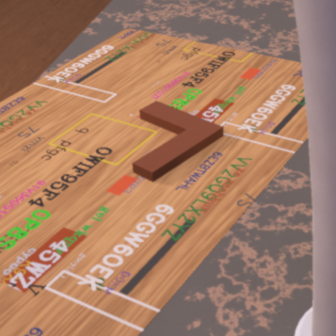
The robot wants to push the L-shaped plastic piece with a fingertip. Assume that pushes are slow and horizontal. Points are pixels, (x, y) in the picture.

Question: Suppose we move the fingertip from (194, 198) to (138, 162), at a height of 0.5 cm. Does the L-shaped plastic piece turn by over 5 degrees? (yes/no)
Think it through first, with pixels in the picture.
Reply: In the picture, it goes mostly left.
The center of mass is at (176, 136).
The push's line passes below the center of mass.
Pushing left, below the center of mass, turns it clockwise.
Answer: yes
